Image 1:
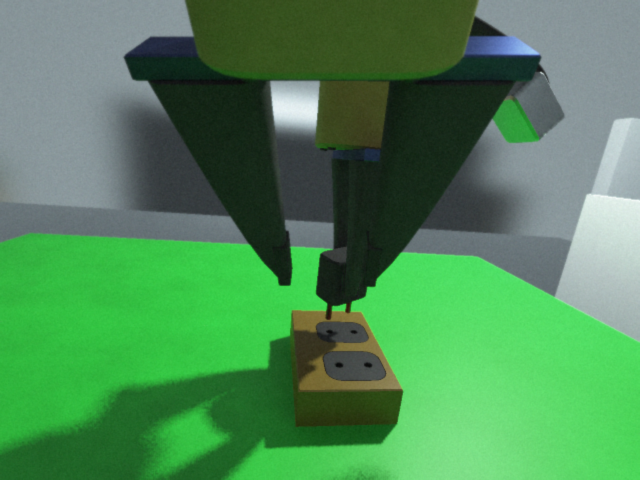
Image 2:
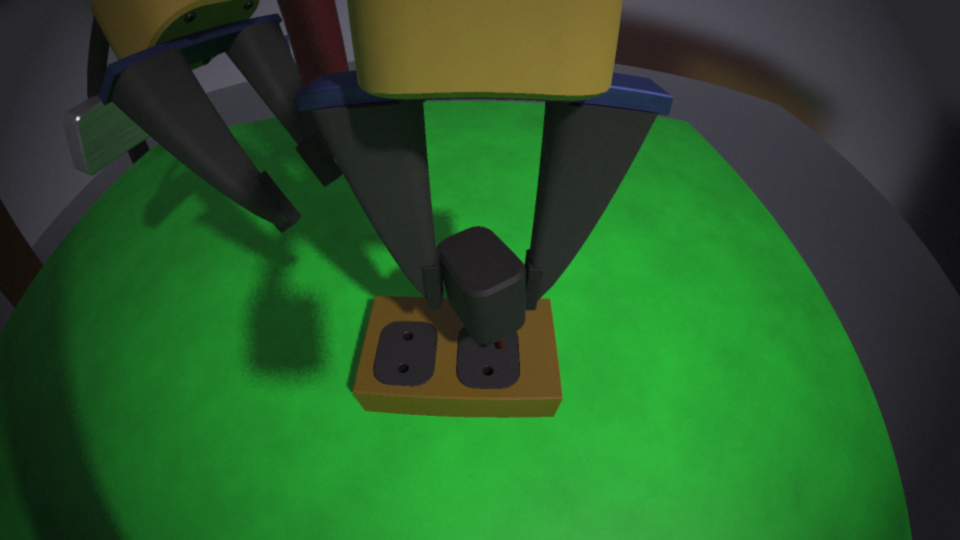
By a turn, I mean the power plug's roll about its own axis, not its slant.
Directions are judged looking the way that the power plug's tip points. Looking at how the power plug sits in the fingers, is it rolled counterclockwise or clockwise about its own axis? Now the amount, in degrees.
30° counterclockwise
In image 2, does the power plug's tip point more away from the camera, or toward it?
Away
